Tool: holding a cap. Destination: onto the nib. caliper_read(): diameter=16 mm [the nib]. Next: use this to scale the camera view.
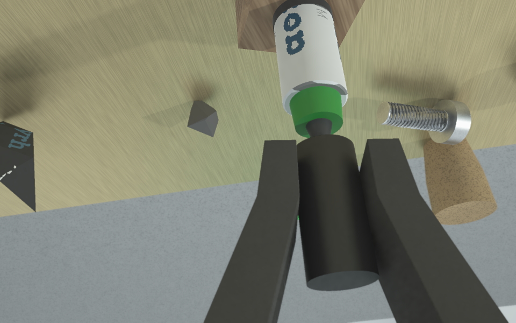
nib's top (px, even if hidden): [321, 141]
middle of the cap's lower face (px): [322, 150]
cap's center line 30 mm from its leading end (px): [337, 250]
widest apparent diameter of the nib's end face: 16 px
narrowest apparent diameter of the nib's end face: 8 px
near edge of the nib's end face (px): [320, 137]
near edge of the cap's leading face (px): [319, 134]
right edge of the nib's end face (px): [329, 140]
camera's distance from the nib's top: 14.4 cm
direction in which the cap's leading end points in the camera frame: [-0.07, -0.87, 0.49]
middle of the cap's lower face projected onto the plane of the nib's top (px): [320, 141]
